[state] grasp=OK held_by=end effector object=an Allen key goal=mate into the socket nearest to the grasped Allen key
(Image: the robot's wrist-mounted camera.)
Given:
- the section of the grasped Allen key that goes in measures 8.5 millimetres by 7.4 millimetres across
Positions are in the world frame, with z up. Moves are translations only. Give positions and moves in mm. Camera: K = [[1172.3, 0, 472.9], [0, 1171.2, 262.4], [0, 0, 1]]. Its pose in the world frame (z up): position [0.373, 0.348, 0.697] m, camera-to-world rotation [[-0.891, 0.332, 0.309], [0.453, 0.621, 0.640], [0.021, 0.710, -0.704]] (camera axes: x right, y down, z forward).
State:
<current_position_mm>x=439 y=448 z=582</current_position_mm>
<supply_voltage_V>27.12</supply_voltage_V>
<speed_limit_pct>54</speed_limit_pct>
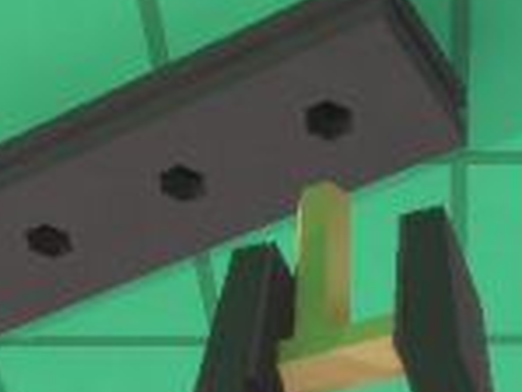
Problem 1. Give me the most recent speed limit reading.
54%

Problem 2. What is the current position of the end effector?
x=439 y=448 z=582

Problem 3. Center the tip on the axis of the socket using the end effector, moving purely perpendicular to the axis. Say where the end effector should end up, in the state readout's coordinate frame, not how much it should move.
x=440 y=448 z=582
